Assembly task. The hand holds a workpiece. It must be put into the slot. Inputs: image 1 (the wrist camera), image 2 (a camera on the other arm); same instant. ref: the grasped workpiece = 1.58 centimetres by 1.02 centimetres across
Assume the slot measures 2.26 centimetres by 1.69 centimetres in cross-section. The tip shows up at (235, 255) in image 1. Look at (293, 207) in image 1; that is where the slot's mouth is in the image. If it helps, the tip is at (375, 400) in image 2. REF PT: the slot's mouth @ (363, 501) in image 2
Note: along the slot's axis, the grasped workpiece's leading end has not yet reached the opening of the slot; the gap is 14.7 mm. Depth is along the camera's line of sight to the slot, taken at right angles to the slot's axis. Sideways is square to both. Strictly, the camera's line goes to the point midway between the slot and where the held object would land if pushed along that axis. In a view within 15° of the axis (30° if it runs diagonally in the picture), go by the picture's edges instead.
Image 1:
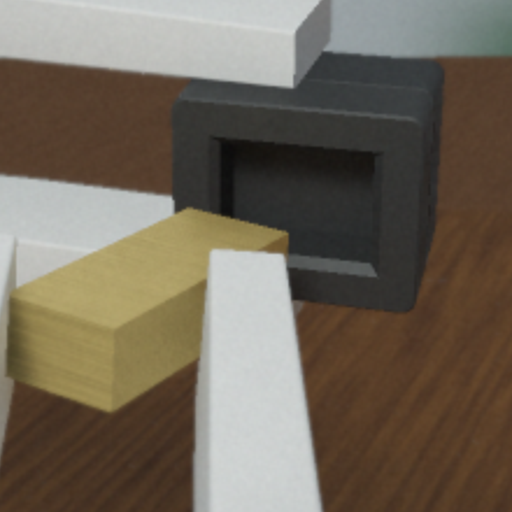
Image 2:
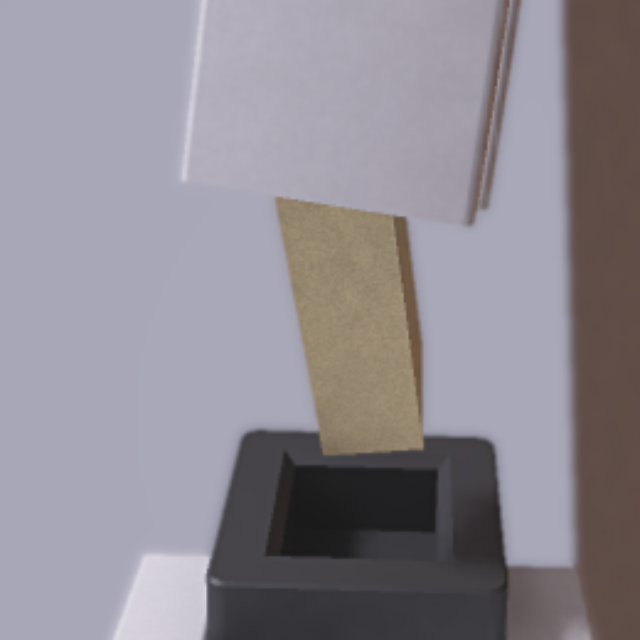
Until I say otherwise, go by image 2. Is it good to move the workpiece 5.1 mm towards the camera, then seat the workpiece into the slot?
No. That move goes the wrong way. Swing the workpiece's back end 8° right and 17° away from the camera, pivoting on its tip. Shift the workpiece 5.1 mm away from the camera. Then guide it straight in.
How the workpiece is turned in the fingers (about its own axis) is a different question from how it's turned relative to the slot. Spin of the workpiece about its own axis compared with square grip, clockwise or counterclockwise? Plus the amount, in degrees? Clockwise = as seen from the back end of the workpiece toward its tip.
Counterclockwise, 2°
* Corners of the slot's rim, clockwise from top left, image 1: (217, 146), (373, 161), (369, 267), (218, 250)
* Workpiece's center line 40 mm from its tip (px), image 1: (59, 350)
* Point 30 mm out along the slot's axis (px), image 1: (245, 305)
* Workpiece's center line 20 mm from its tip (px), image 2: (351, 244)
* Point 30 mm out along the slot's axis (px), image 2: (369, 245)
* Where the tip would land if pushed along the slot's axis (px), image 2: (372, 523)
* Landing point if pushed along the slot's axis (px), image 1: (259, 210)
